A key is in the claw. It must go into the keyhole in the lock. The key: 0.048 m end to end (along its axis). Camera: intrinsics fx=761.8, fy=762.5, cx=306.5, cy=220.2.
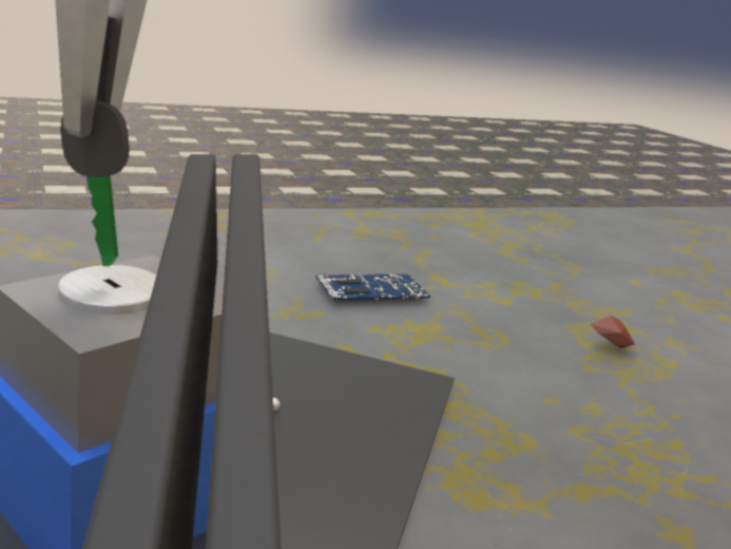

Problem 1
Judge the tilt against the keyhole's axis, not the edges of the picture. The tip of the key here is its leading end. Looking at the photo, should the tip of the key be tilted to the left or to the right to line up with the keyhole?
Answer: To the left.

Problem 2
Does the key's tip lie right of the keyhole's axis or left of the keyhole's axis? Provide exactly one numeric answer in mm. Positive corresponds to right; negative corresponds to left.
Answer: -1

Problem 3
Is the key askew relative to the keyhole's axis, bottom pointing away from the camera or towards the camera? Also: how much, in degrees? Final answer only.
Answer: towards, 6°

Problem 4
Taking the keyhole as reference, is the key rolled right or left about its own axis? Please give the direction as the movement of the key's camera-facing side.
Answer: right

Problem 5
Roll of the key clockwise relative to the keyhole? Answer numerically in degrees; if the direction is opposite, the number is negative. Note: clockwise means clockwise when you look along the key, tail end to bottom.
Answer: -24

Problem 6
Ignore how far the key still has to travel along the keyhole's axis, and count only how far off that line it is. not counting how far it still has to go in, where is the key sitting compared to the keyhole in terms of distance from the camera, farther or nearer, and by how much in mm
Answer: nearer, 2 mm

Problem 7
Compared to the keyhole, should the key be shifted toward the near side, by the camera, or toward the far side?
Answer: Toward the far side, 2 mm.
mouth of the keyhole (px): (112, 283)
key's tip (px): (107, 265)
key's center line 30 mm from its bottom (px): (97, 165)
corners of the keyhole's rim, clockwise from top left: (101, 280), (109, 278), (122, 287), (115, 288)
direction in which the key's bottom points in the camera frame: [0.04, 0.97, 0.23]
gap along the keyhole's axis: 7 mm
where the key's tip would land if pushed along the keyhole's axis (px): (107, 286)
